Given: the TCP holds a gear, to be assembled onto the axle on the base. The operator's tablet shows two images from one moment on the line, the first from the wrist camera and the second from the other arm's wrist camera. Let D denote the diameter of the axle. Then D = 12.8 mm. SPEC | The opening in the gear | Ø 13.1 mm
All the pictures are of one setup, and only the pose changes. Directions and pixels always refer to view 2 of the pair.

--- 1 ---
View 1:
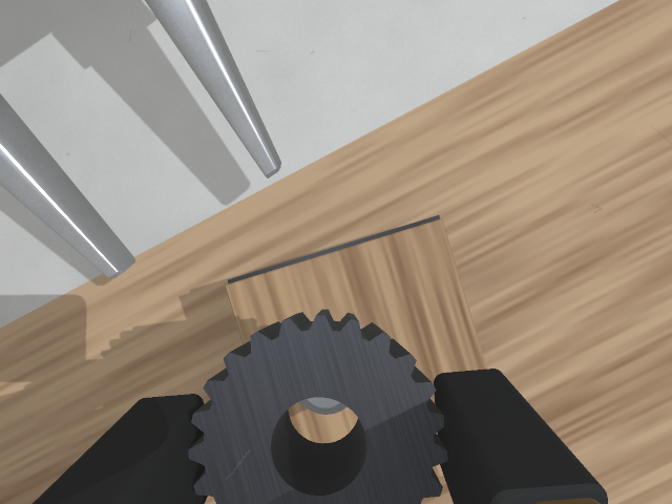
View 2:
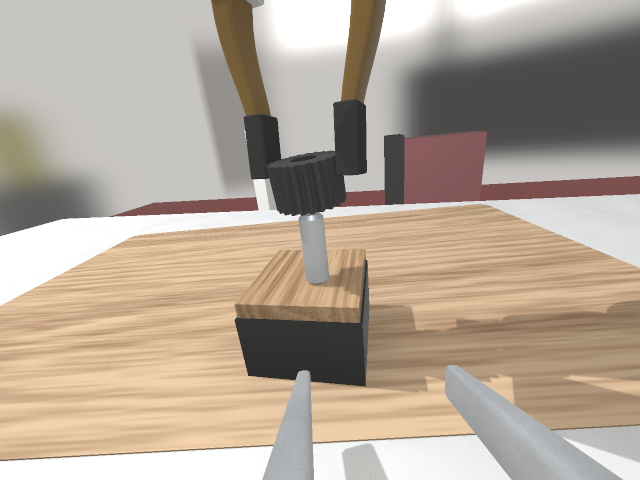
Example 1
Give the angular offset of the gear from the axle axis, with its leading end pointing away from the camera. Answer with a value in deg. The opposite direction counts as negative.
4
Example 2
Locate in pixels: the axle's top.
(310,213)

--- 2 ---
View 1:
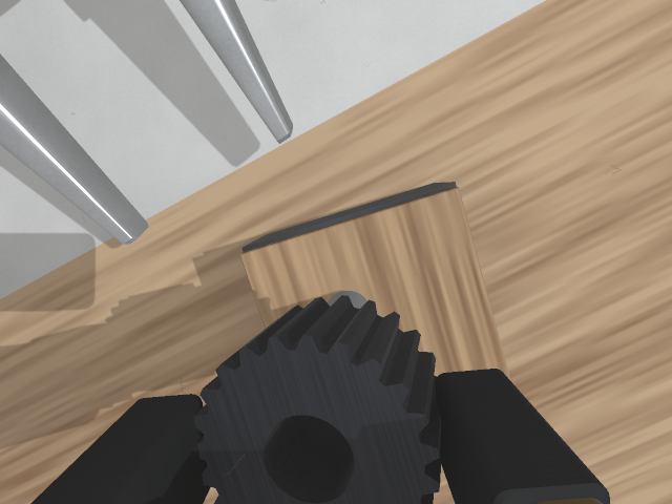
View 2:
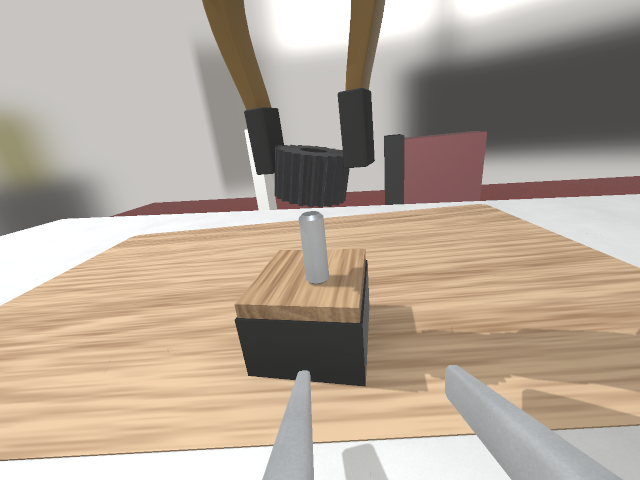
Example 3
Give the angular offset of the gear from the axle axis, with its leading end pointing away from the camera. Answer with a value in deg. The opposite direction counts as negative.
5
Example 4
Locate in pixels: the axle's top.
(310,213)

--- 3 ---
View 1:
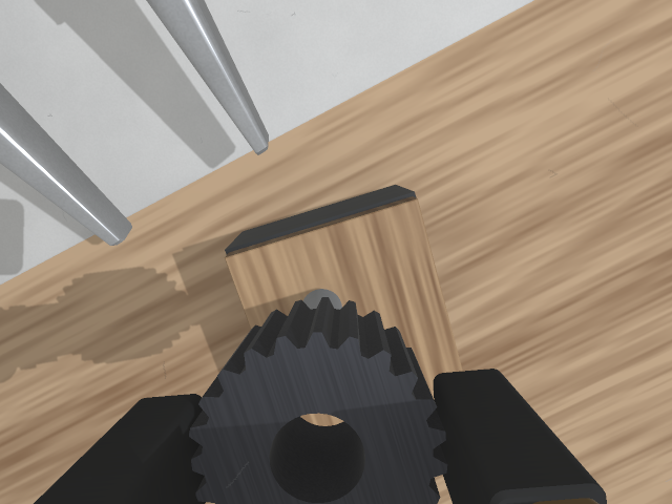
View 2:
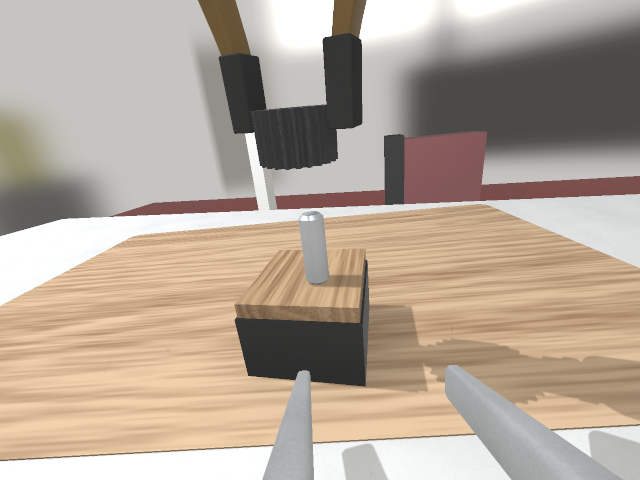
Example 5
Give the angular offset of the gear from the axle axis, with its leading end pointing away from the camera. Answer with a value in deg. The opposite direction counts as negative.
6
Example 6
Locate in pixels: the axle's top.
(310,213)

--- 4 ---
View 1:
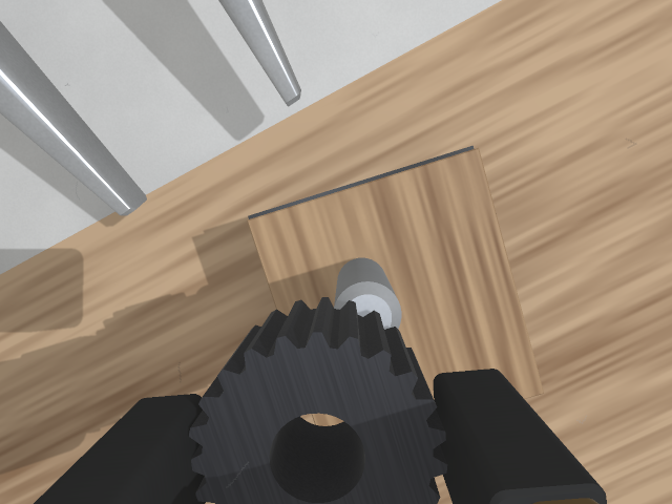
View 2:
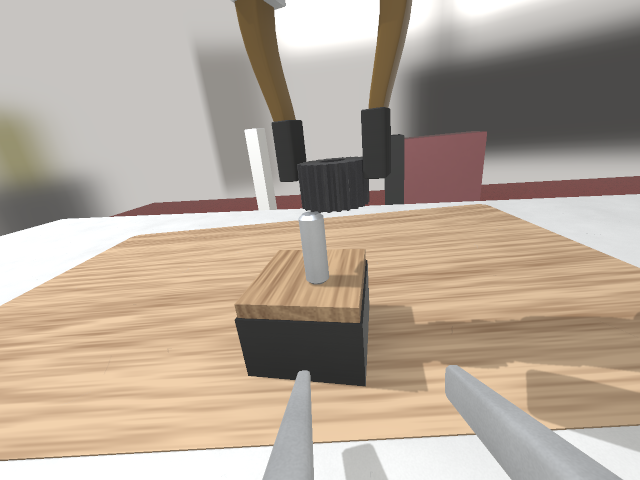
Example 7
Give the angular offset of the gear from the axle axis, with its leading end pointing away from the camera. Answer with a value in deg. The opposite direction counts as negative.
0
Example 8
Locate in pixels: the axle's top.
(310,213)

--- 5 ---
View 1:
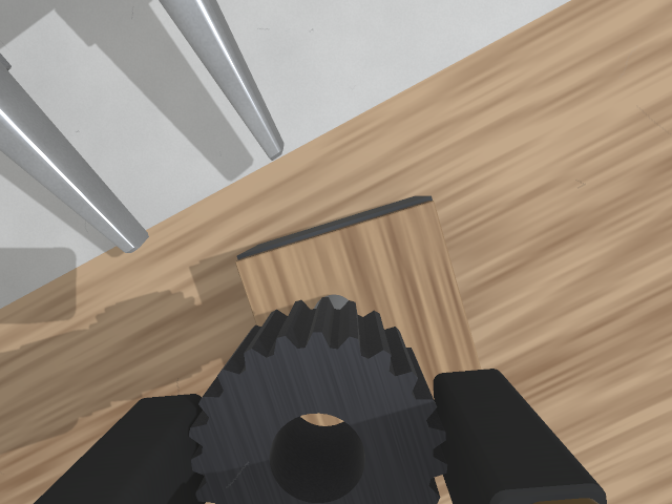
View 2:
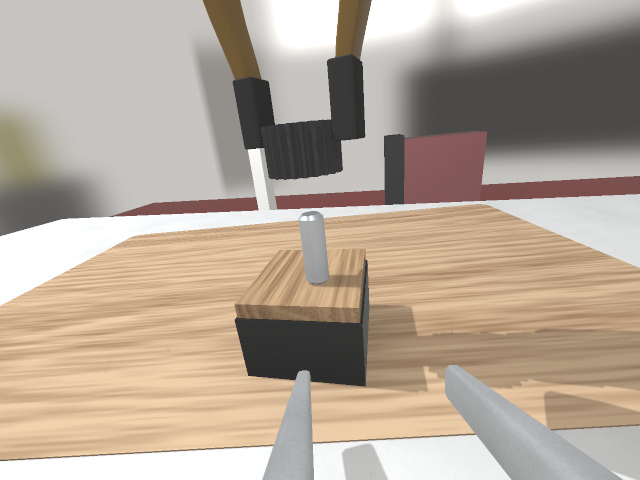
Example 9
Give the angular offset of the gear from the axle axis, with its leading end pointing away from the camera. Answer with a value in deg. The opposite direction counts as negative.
0
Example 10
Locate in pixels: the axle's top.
(310,213)
